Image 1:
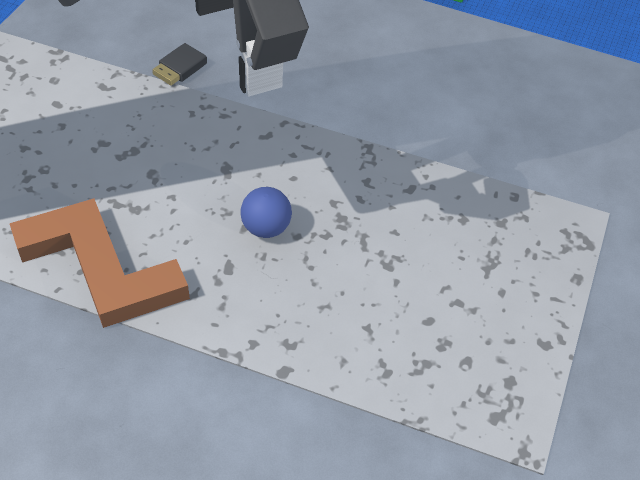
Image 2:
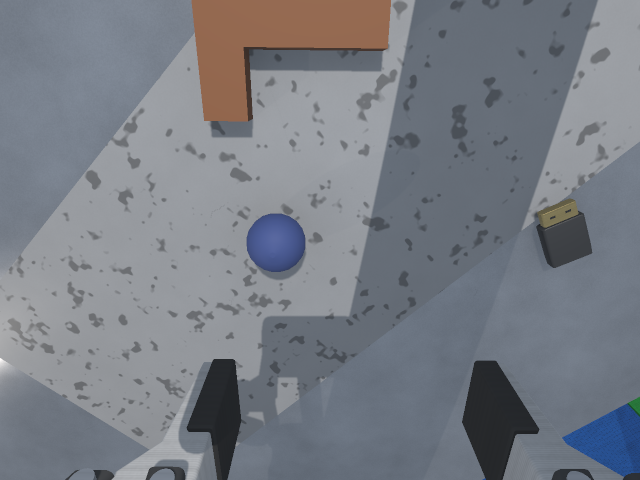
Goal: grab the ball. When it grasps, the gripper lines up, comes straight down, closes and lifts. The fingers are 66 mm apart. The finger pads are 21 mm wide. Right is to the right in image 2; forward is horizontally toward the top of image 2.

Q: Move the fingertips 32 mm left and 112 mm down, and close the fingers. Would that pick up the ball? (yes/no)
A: yes
